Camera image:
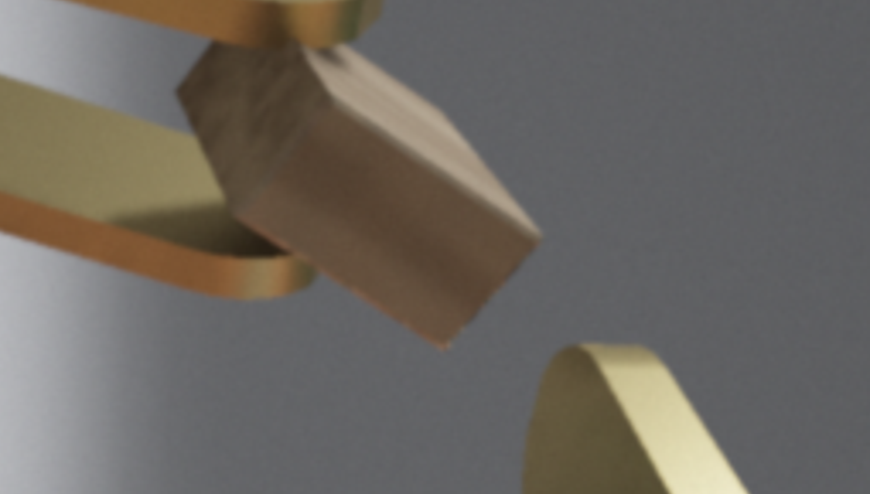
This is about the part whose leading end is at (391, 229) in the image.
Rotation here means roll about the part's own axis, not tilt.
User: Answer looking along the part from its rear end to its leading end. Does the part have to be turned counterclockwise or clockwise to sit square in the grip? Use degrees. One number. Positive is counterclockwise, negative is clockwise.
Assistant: -32
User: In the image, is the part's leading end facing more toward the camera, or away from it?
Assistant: Toward
